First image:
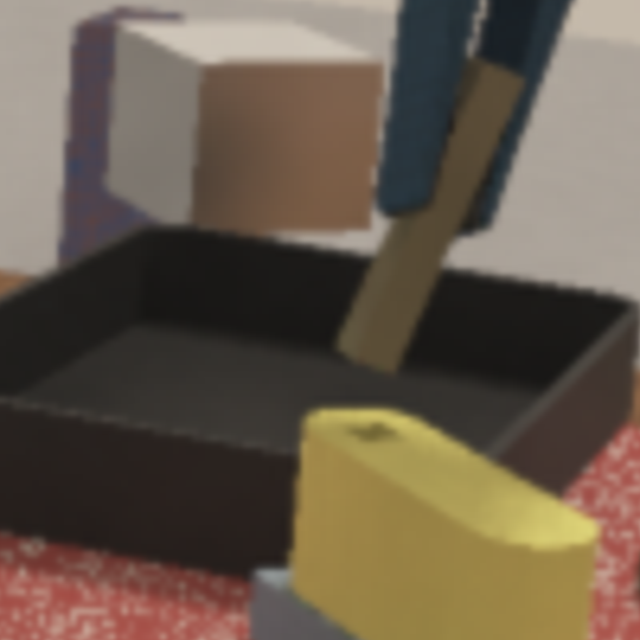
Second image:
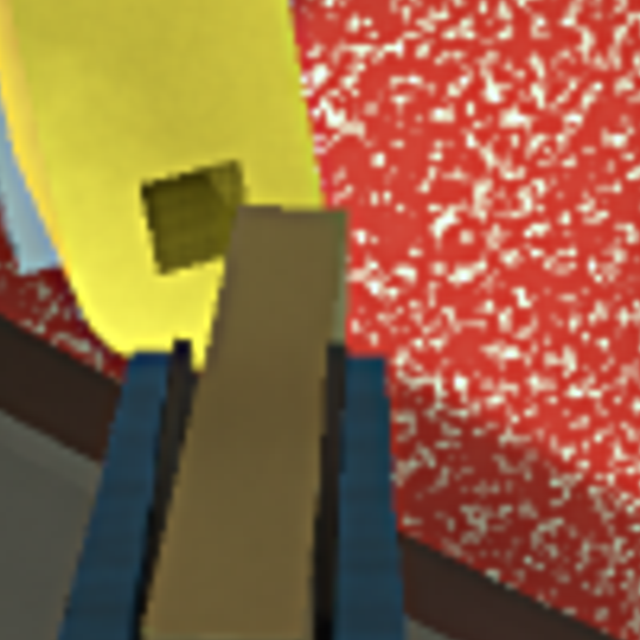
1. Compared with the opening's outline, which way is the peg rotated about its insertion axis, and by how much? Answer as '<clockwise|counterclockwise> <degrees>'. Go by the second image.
clockwise 9

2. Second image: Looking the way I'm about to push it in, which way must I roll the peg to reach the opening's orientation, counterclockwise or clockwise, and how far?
Counterclockwise, 9°.

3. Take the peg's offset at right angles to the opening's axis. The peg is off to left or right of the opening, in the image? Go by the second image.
Right

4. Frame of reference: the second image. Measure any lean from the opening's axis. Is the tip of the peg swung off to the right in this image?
Yes.

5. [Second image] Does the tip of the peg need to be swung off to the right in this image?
No.

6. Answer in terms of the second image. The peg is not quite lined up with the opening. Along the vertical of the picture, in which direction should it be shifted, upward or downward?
Downward

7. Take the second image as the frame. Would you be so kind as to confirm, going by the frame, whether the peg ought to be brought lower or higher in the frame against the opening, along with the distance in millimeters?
Lower, 1.9 mm

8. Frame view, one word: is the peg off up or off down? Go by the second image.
up
